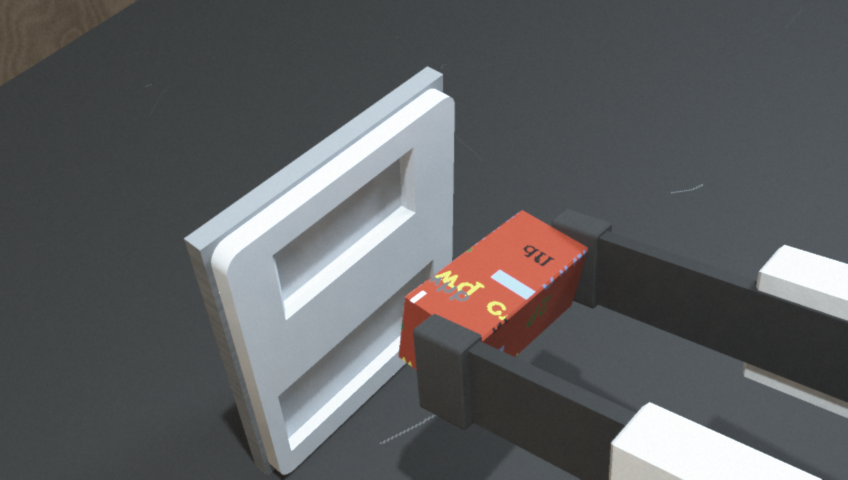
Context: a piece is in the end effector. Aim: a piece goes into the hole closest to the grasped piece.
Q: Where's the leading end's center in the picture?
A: [460, 279]
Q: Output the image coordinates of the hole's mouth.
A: [350, 232]
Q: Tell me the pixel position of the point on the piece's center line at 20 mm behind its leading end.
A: [518, 316]
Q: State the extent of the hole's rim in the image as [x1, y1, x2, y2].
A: [278, 155, 411, 311]
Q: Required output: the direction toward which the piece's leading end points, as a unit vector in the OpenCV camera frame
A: [-0.76, -0.48, 0.44]
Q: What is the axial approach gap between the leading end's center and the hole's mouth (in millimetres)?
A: 36 mm
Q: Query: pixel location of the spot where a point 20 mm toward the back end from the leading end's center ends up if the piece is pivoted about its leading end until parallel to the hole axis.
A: [518, 316]
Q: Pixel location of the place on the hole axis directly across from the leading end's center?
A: [445, 293]
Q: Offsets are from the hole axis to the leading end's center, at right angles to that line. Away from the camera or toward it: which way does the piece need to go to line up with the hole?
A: toward
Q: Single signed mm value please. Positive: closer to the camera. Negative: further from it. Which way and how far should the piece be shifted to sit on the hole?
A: 4
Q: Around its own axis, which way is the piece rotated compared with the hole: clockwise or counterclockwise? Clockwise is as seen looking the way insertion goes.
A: clockwise
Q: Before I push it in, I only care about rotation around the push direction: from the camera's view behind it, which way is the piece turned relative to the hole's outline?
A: Clockwise
